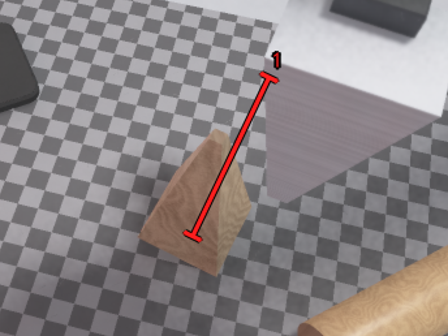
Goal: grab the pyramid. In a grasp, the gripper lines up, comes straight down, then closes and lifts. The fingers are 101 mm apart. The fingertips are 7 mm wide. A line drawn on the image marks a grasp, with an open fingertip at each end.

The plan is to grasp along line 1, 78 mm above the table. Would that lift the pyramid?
Yes.
